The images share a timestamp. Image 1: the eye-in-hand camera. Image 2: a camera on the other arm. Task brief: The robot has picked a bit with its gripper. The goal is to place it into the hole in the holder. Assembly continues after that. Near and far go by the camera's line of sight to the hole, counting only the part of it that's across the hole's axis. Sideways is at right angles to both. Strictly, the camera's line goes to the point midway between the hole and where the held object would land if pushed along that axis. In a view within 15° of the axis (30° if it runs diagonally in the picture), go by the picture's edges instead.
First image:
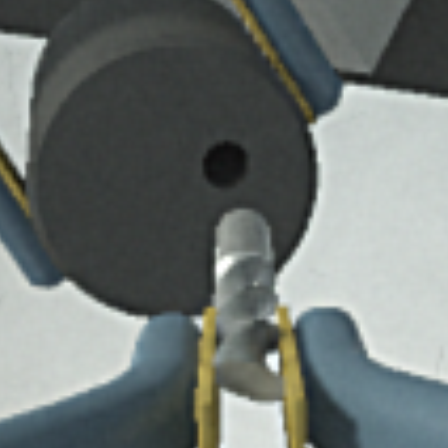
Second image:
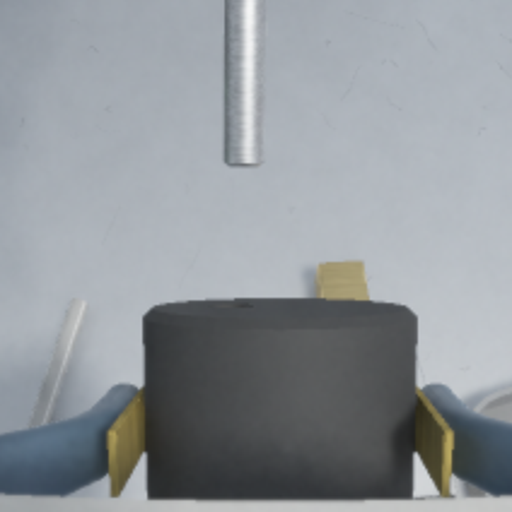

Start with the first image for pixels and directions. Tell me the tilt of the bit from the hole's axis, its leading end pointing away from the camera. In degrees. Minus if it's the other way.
10.5
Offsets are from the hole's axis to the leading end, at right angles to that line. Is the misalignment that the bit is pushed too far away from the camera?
Yes
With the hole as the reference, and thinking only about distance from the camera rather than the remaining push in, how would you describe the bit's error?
Further from the camera than the target
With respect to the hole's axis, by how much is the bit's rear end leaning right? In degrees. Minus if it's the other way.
-2.6
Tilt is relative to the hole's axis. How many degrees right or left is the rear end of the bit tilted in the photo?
2.6° left.
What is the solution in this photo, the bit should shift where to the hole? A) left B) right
B
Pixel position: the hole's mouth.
(226, 165)
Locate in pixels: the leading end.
(242, 233)
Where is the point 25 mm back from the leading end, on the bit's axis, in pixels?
(244, 269)
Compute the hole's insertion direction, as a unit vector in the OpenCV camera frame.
[-0.11, -0.23, 0.97]
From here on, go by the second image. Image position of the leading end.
(243, 165)
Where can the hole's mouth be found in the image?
(231, 305)
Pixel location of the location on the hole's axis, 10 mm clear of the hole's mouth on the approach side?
(230, 237)
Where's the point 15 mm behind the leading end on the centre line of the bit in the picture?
(244, 65)
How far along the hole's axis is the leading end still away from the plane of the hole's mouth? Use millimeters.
20.7 mm
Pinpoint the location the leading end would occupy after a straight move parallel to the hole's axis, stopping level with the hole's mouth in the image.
(244, 304)
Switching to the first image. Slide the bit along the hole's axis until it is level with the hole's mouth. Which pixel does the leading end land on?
(224, 187)
